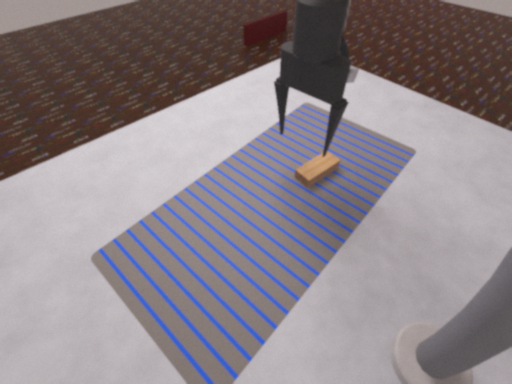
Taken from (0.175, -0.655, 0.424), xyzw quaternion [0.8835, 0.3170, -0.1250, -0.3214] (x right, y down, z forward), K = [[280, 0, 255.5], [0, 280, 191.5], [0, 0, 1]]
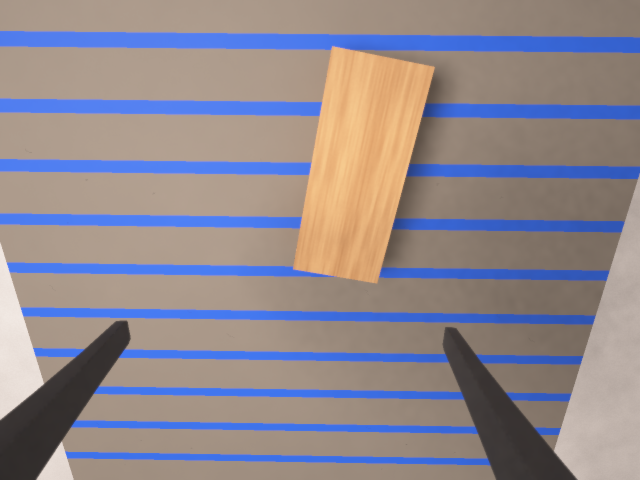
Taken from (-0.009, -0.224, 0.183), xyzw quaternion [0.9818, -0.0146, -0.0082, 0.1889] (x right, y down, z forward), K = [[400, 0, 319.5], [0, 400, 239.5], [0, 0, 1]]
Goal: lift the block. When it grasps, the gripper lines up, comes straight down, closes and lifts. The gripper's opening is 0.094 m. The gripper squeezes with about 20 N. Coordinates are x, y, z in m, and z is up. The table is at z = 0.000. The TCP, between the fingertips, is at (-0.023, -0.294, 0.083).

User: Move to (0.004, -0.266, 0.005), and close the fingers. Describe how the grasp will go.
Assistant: It's held firmly, and lifts cleanly.
